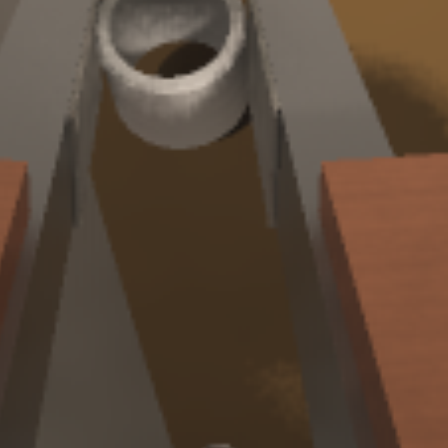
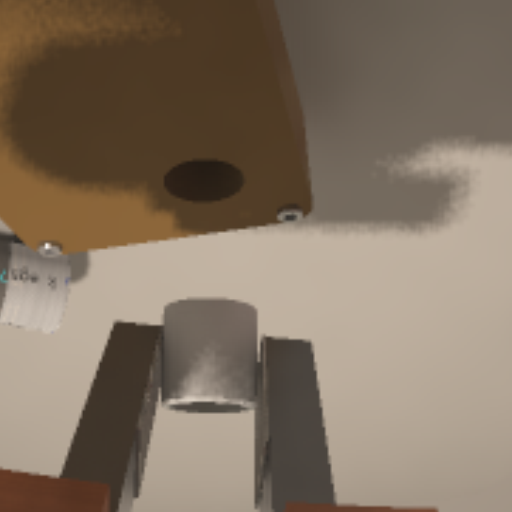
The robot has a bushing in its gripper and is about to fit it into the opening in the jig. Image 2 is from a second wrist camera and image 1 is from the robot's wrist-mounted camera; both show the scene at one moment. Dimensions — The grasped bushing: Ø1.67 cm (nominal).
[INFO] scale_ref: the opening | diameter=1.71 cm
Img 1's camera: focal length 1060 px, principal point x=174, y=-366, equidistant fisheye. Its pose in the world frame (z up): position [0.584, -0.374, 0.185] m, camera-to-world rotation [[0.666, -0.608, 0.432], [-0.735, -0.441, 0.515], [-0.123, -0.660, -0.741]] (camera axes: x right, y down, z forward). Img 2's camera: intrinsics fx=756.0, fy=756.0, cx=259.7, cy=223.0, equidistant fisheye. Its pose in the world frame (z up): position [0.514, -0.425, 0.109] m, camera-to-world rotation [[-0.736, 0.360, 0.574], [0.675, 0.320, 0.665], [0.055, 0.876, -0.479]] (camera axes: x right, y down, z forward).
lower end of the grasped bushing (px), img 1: x=181, y=87
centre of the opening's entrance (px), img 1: x=207, y=89
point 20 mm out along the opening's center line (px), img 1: x=193, y=48
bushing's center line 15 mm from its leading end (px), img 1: x=171, y=33
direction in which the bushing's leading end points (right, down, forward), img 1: [0.08, 0.75, 0.66]
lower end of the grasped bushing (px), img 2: x=210, y=311
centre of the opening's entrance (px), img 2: x=204, y=181
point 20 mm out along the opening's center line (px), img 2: x=206, y=267
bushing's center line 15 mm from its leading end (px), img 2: x=208, y=394
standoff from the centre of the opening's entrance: 33 mm
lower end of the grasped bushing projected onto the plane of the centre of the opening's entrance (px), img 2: x=206, y=155
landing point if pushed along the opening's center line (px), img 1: x=207, y=148

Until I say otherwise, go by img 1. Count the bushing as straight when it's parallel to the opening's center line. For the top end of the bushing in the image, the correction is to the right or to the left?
left

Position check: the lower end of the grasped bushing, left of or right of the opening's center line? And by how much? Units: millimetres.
left, 3 mm

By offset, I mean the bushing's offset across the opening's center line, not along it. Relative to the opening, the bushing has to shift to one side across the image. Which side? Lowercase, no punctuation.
right

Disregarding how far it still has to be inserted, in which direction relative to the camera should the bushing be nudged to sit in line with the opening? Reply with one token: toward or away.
away

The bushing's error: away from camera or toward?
Toward the camera.

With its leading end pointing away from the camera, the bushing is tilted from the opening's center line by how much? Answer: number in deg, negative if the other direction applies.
-6

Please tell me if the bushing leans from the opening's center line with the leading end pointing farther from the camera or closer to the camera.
closer

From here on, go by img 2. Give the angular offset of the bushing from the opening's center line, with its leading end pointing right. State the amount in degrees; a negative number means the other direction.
3

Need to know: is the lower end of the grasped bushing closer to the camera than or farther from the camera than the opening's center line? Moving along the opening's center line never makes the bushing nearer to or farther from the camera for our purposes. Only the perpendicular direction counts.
closer

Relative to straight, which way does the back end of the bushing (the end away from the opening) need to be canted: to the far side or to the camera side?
Camera side
